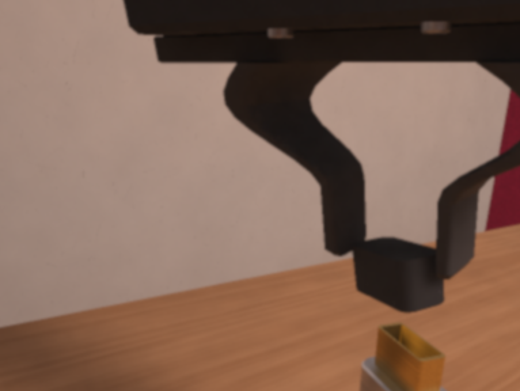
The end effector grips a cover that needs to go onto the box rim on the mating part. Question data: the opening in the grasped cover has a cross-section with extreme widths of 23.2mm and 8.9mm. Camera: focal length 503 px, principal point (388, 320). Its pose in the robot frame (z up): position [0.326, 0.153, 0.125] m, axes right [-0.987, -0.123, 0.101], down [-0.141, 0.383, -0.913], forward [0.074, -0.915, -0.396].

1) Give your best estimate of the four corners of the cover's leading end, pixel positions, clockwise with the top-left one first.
(351, 288), (391, 279), (450, 302), (405, 315)
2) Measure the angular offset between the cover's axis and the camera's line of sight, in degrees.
72°
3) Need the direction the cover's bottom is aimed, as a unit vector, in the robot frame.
[-0.18, 0.02, -0.98]
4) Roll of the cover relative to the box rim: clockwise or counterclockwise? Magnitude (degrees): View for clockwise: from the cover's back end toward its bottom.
0°
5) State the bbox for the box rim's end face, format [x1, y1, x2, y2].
[376, 322, 447, 361]
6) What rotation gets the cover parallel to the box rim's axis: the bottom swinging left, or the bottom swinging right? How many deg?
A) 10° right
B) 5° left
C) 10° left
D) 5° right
C
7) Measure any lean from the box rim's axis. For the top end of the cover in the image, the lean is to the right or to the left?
left
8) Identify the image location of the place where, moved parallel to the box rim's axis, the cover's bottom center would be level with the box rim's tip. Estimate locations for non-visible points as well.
(392, 340)
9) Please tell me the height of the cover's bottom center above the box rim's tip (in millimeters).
13.0 mm
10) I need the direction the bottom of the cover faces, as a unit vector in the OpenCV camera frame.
[0.08, 0.93, 0.36]
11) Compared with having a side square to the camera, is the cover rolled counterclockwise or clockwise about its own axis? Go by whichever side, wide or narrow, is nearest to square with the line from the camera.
counterclockwise
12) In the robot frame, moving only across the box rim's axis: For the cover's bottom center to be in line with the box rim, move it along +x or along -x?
-x
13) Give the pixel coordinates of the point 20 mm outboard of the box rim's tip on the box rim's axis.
(419, 269)
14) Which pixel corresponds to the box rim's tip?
(410, 340)
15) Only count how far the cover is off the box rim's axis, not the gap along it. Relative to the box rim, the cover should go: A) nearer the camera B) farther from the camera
B
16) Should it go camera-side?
No.
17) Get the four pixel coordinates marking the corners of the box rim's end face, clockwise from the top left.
(376, 325), (401, 322), (447, 356), (421, 361)
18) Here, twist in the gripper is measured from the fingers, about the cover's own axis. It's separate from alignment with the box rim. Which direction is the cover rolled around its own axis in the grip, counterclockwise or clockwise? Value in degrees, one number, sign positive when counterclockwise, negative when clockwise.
-28
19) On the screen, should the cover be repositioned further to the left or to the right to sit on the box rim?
It should be repositioned further to the right.
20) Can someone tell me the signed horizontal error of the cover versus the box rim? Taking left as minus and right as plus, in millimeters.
-4.7 mm
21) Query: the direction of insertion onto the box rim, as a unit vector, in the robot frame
[0.00, 0.00, -1.00]
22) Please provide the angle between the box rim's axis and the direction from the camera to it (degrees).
65°
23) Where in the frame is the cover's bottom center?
(397, 295)
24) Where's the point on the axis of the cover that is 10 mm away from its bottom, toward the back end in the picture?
(395, 257)
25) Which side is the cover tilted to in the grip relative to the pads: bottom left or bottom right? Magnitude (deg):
right, 7°
